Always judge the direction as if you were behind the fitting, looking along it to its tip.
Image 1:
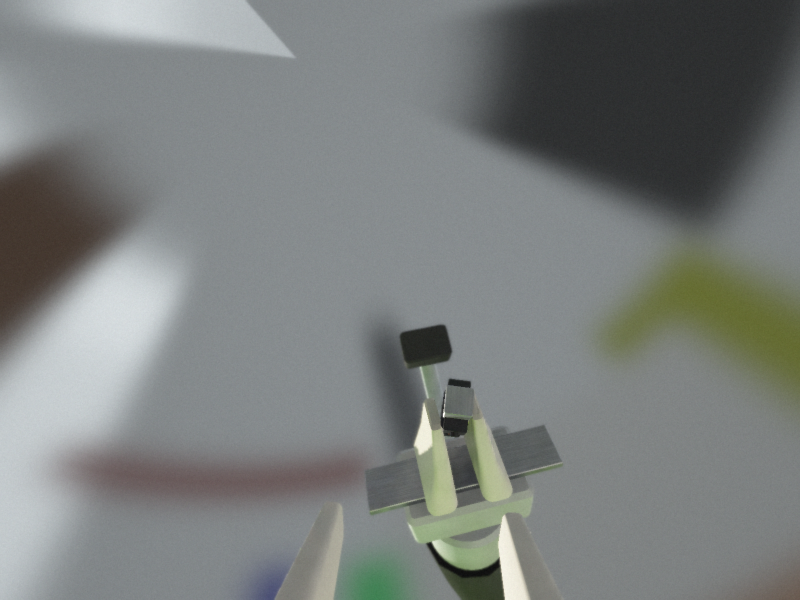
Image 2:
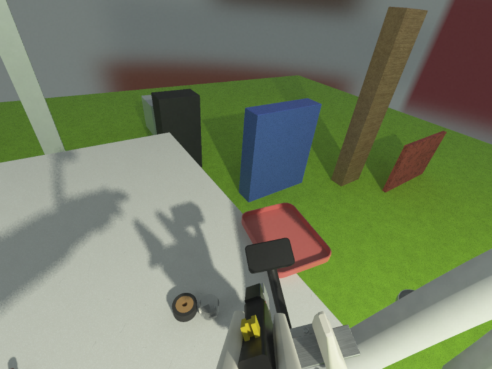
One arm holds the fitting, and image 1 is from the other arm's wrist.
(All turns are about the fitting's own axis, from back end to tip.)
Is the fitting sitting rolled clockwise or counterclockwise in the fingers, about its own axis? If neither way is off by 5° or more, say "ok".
counterclockwise
